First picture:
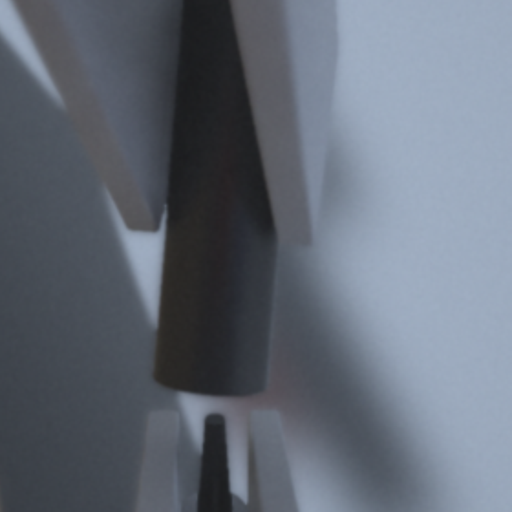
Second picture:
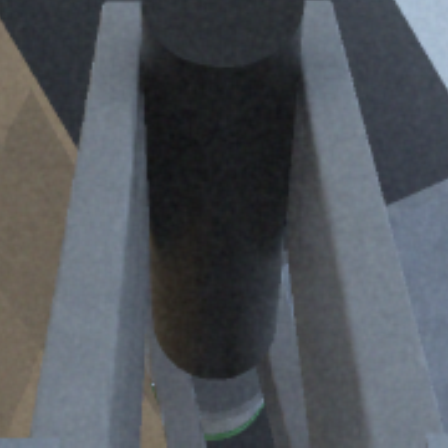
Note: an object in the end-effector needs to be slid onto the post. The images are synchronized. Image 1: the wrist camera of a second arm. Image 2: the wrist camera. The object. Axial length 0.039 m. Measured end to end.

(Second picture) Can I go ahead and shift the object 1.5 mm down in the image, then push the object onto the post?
Not yet. That move goes the wrong way. Swing the object's tail end 19° down in the image, pivoting on its leading end. Shift the object 1.5 mm up in the image. Then slide it straight on.
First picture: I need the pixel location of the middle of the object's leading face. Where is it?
(210, 384)
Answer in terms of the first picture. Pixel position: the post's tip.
(214, 418)
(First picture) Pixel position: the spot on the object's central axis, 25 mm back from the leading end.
(234, 89)
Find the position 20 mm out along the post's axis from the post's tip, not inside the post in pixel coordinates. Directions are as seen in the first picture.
(215, 202)
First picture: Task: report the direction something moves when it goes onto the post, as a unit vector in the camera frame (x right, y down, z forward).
[0.00, 0.95, 0.32]
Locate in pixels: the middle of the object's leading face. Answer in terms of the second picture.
(214, 316)
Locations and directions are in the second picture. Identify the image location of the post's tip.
(215, 302)
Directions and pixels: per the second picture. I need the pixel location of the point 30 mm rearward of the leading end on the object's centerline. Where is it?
(220, 90)
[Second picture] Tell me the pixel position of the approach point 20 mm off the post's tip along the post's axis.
(217, 263)
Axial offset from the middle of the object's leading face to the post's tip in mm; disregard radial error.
4.2 mm
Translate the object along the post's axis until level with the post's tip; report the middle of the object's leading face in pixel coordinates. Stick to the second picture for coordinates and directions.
(214, 322)
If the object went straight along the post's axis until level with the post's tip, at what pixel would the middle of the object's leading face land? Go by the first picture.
(210, 427)
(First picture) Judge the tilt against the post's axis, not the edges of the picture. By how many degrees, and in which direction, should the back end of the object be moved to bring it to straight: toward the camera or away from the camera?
19°, toward the camera
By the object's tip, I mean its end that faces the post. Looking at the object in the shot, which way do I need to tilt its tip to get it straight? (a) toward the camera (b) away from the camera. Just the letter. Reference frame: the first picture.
b
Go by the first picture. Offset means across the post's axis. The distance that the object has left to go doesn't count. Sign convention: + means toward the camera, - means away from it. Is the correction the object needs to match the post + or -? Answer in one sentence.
The correction is -.
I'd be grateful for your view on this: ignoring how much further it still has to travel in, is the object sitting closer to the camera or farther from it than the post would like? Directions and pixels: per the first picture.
closer
